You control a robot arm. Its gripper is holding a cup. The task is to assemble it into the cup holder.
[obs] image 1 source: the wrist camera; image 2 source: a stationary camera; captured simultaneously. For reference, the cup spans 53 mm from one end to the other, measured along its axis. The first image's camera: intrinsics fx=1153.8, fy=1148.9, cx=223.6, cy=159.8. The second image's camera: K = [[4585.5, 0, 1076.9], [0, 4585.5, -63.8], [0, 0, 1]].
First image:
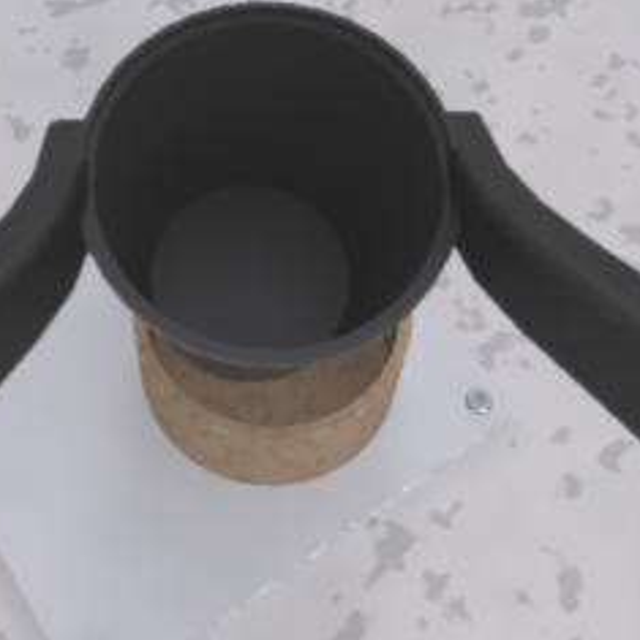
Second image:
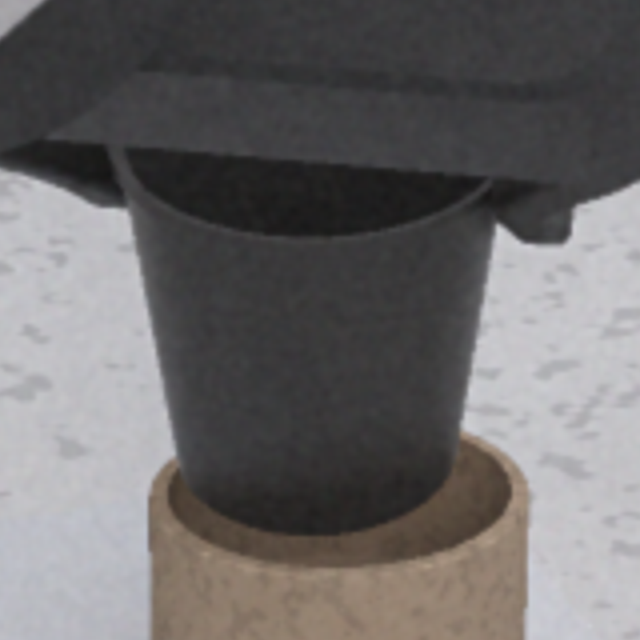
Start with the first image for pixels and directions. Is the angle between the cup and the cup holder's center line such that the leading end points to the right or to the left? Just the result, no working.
left
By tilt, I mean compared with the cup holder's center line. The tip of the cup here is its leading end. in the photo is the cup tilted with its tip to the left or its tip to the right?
left
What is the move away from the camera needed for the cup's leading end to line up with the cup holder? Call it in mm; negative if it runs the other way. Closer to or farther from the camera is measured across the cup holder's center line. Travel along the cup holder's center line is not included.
-3.1
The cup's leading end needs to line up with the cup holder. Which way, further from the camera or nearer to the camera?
nearer
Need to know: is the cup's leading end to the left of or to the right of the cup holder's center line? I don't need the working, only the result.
left
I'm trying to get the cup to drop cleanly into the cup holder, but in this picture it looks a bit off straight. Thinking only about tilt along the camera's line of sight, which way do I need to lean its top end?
Away from the camera
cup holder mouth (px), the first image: (272, 305)
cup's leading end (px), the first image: (250, 279)
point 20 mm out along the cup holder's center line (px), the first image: (275, 251)
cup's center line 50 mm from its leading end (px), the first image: (268, 180)
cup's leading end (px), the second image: (317, 448)
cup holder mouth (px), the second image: (340, 489)
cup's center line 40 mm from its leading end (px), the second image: (315, 207)
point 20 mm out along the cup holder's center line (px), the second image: (341, 354)
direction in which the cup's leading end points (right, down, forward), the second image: [-0.08, 0.85, 0.52]
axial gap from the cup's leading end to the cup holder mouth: 4.1 mm
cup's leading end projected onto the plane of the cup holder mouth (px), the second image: (317, 476)
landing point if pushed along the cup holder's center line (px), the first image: (249, 289)
